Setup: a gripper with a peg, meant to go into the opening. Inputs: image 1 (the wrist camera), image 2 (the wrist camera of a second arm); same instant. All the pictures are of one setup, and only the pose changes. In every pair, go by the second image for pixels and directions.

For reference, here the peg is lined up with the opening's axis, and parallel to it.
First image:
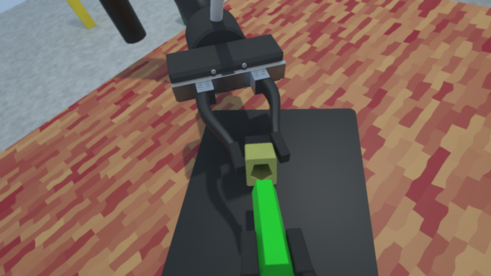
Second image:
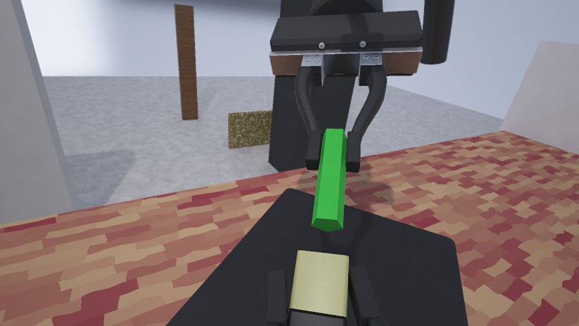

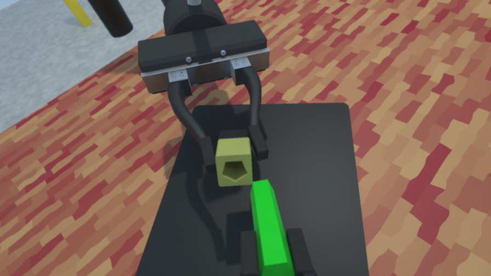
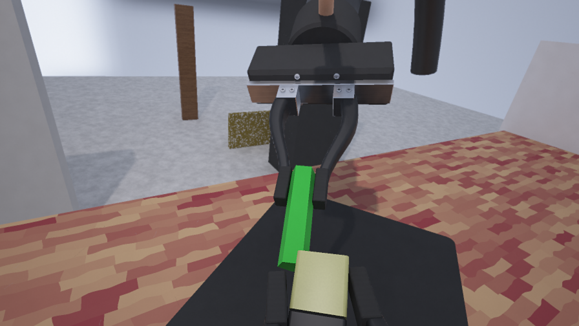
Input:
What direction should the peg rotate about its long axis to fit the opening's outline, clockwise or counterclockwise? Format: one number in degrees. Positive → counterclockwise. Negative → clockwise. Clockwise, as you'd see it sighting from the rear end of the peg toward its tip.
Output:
-6
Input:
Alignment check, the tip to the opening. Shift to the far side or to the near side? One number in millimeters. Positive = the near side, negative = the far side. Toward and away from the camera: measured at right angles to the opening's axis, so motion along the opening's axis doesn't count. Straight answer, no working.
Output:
18.9
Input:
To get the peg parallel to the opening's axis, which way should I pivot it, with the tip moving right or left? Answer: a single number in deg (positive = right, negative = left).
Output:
-2
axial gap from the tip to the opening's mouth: 0.4 mm

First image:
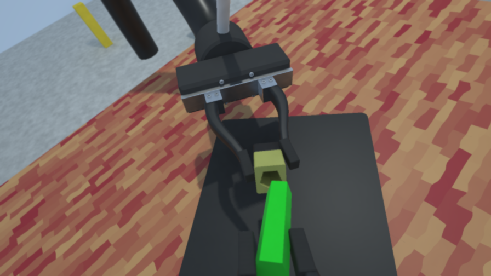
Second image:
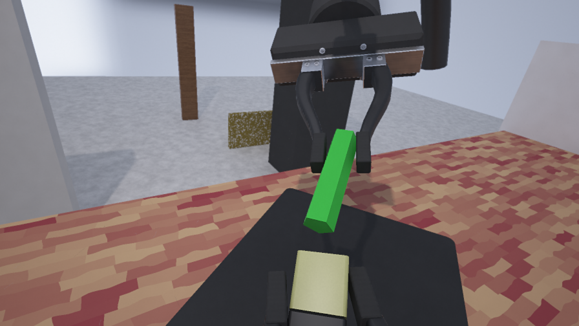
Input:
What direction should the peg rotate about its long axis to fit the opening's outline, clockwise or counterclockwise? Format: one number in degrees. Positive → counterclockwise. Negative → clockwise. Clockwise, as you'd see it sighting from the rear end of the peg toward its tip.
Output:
3
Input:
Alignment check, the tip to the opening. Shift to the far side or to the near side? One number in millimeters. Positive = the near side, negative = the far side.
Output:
-2.5
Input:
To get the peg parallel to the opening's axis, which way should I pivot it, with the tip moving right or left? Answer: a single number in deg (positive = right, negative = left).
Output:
10
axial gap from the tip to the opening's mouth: 18.0 mm

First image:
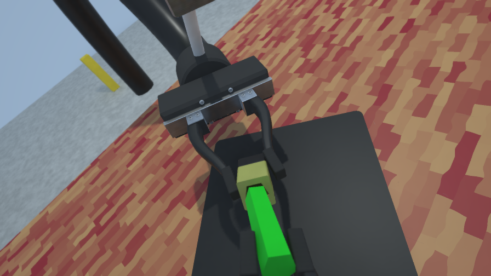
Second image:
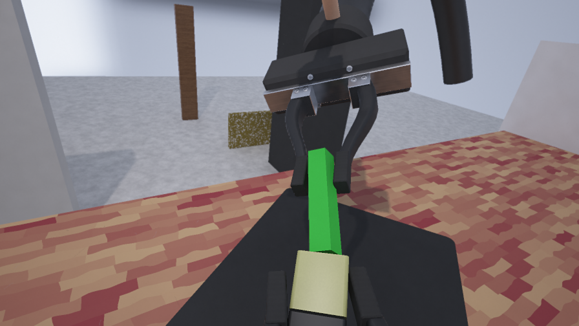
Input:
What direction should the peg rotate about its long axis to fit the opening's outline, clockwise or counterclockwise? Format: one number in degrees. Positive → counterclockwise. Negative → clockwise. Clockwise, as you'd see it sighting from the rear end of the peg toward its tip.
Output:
12
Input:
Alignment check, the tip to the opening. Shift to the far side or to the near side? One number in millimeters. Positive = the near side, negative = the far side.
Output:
0.1
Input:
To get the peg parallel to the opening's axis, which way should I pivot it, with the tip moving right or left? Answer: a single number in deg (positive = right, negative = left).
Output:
-8
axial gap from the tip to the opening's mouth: 3.0 mm

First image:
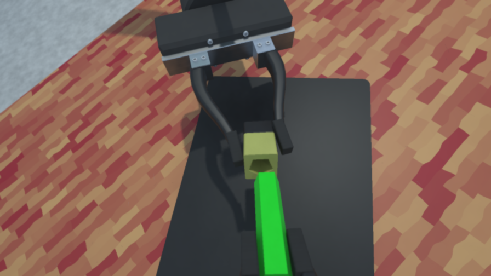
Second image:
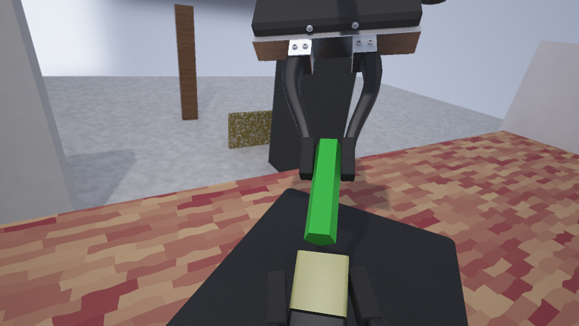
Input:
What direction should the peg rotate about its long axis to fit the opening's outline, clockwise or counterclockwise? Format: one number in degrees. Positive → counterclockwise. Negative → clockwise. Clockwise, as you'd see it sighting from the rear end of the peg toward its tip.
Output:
0
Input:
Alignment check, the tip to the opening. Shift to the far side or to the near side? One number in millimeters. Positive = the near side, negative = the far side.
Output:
0.9
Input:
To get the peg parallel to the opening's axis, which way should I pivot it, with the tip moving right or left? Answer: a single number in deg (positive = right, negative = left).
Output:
0
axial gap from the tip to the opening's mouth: 12.0 mm
